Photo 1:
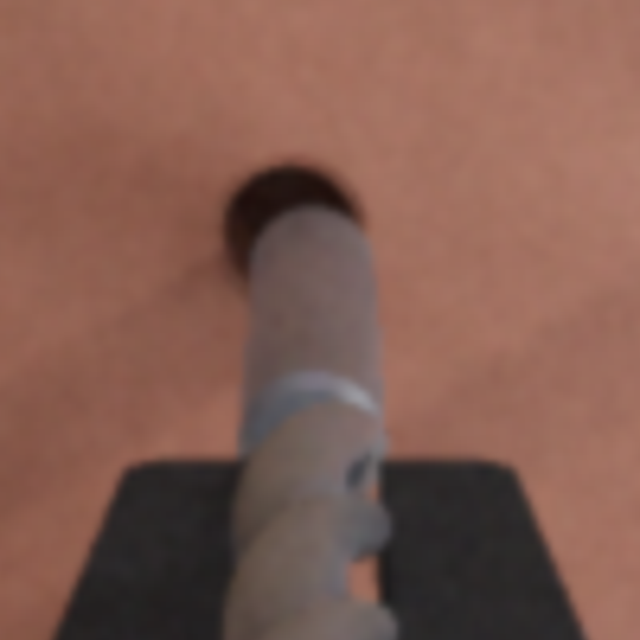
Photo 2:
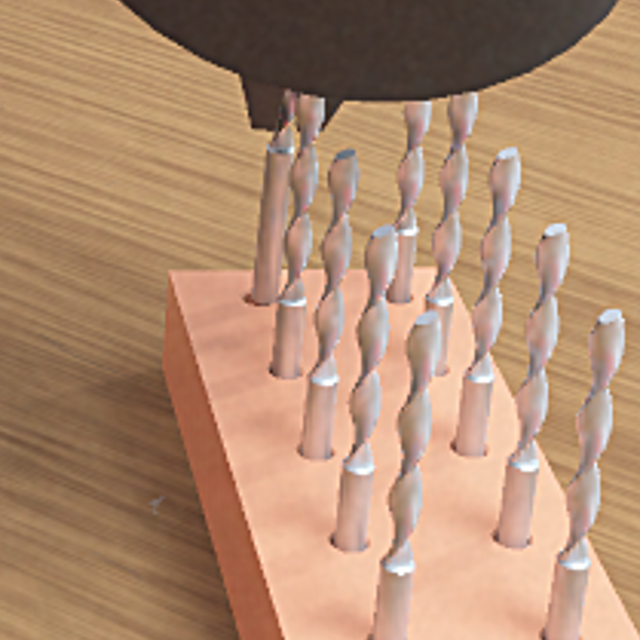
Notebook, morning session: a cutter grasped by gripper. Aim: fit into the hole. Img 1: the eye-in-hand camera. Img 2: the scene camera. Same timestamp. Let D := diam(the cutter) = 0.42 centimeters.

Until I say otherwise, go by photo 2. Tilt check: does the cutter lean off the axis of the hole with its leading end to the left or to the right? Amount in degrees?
Left, 1 degree

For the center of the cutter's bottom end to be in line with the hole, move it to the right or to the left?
Left

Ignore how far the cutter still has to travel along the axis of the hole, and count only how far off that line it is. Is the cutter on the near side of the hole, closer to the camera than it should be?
Yes

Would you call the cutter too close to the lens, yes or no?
Yes

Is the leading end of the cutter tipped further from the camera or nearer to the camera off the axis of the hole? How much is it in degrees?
Further, 4 degrees
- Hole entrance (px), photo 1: [289, 232]
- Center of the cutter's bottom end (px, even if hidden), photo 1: [313, 266]
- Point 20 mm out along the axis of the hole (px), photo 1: [281, 308]
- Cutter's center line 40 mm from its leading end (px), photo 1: [310, 562]
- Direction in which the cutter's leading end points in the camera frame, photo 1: [0.00, -0.16, 0.99]
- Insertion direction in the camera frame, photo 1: [0.01, -0.09, 1.00]
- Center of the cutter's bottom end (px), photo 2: [264, 299]
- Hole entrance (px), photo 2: [258, 297]
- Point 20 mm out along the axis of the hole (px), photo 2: [268, 180]
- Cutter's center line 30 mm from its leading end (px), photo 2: [282, 128]
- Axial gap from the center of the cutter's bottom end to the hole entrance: 0 mm
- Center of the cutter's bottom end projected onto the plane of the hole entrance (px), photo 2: [264, 301]
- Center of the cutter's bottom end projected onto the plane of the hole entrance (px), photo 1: [313, 266]

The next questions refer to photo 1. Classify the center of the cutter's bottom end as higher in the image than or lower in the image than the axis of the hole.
Lower

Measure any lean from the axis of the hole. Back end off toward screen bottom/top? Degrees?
Toward screen bottom, 4°
